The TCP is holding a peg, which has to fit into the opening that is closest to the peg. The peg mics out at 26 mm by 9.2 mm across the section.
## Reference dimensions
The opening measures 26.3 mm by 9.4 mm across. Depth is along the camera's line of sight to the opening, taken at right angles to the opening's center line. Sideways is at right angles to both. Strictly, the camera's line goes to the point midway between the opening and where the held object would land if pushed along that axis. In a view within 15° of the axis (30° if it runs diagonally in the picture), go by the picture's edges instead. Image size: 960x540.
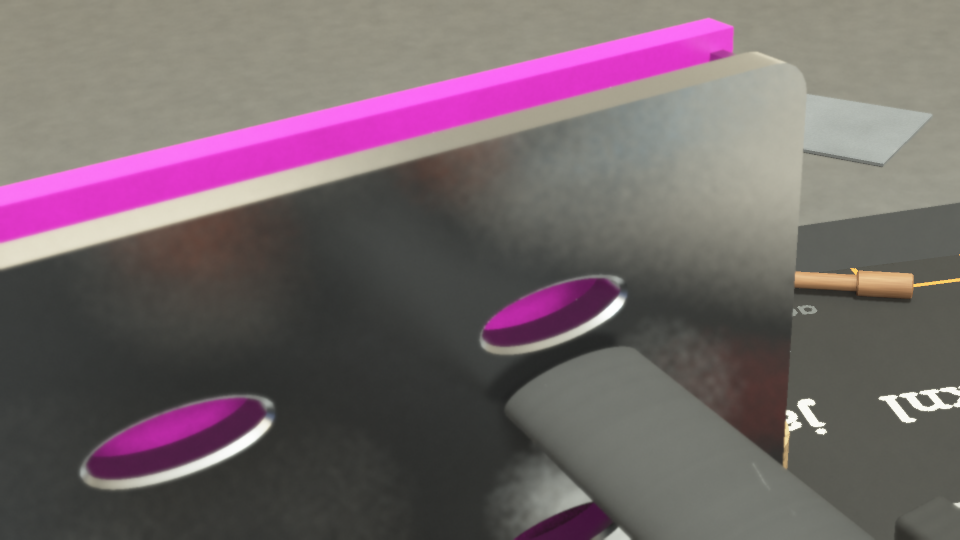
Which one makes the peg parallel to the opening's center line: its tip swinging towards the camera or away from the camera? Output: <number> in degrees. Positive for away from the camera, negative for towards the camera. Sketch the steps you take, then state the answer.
If it were straight, the peg would be seen about 45° from end-on
It's seen about 47° from end-on
Its rear end leans 47 - 45 = 2° away from the camera, so its tip points towards the camera
Answer: +2

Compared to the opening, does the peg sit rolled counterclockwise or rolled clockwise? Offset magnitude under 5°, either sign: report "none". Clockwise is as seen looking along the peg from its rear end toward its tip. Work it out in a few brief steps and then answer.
Across its tip, its midline runs from (506, 410) to (636, 355)
Matched to the opening, that would run from (506, 406) to (636, 359)
So it's rolled about 3° counterclockwise
Answer: none

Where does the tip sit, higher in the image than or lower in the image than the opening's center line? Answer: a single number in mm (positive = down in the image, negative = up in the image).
+6.9

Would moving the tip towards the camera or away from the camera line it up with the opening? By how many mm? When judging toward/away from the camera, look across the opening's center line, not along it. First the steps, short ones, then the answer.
Tip at (573, 382), opening at (556, 314)
Gap along the axis ≈ 2.9 mm
Pushed straight in, it lands at (563, 374)
Its miss has a component of 42.8 px away from the camera
Scale that way ≈ 4.51 px/mm
Offset = 42.8 / 4.51 = 9.5 mm
Answer: towards, 9.5 mm

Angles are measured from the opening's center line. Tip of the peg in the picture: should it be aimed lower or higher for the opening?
lower

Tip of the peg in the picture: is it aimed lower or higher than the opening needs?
higher

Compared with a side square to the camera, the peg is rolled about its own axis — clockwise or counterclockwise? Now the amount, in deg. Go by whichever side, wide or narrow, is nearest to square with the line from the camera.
clockwise, 35°

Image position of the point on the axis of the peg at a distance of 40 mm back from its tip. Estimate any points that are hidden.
(731, 521)

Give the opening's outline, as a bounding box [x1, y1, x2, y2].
[486, 279, 621, 349]

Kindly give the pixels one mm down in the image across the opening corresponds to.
6.3

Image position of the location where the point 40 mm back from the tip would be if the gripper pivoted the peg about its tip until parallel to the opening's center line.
(731, 511)

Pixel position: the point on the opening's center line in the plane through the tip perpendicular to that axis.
(565, 321)

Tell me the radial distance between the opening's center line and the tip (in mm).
11.8 mm
